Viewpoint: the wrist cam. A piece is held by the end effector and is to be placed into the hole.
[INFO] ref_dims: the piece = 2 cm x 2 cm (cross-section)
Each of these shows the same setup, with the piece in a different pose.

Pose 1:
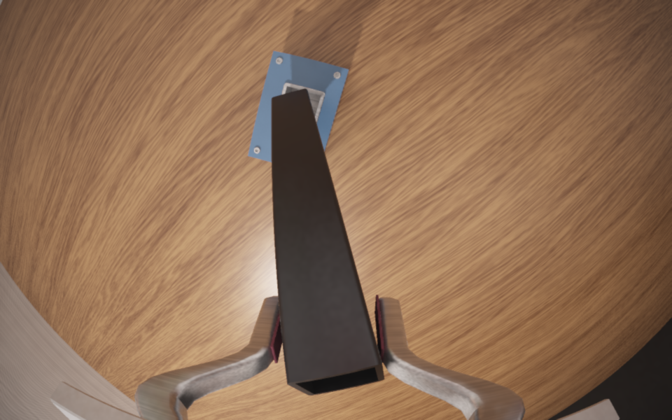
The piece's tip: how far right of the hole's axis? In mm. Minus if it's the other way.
-0.7

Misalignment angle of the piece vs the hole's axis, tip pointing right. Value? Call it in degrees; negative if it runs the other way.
-12

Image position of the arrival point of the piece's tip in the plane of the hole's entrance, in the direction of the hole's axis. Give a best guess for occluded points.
(298, 107)

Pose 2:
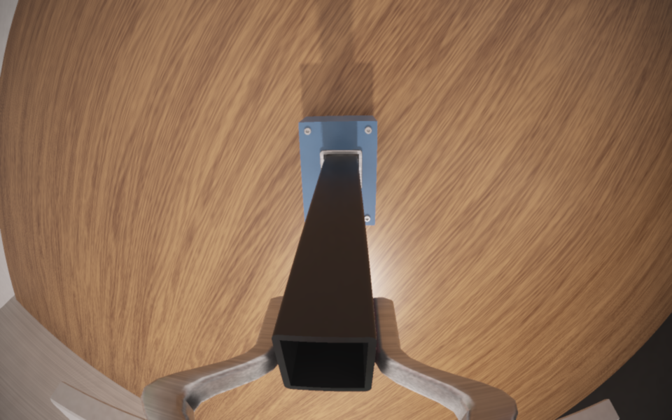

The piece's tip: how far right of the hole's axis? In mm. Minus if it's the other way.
0.0

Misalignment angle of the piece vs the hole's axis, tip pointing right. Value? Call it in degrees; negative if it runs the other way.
0

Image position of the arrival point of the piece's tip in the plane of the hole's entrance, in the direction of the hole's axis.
(341, 170)

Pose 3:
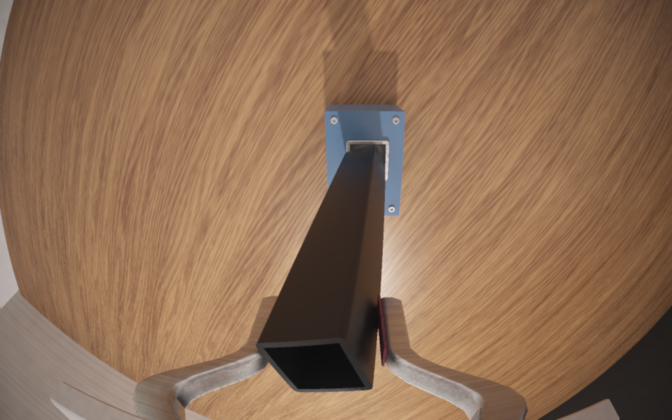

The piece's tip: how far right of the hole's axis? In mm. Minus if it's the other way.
-1.8

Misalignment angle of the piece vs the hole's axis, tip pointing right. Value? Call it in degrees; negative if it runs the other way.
7

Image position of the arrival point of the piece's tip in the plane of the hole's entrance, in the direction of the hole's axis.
(365, 162)

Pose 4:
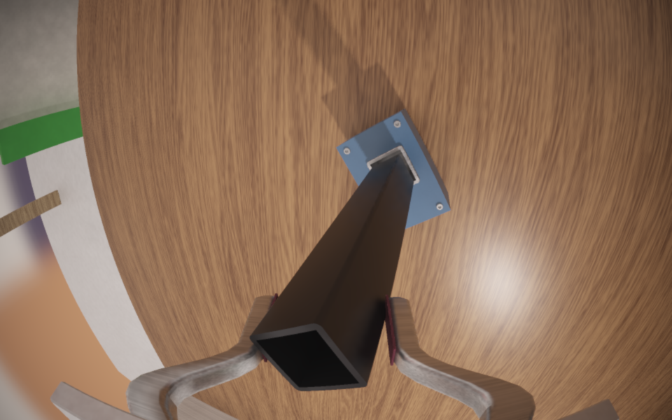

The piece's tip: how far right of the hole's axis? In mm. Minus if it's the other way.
0.5

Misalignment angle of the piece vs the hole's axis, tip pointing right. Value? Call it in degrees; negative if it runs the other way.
0

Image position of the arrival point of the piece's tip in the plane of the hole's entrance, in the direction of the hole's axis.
(393, 173)

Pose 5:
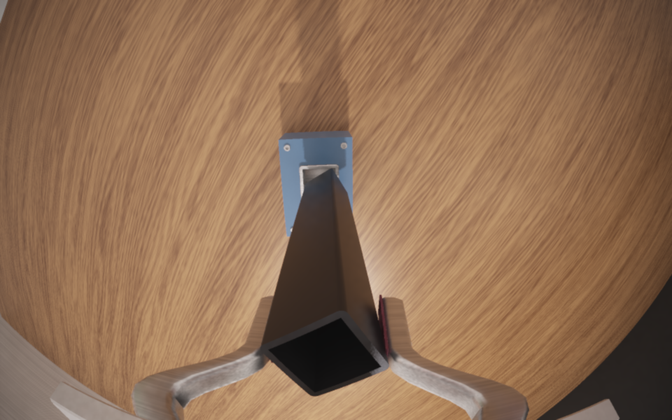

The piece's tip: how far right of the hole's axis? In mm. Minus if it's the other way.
4.4

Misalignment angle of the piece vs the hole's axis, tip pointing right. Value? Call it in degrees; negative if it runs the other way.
1

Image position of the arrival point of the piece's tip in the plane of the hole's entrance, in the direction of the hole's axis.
(326, 184)
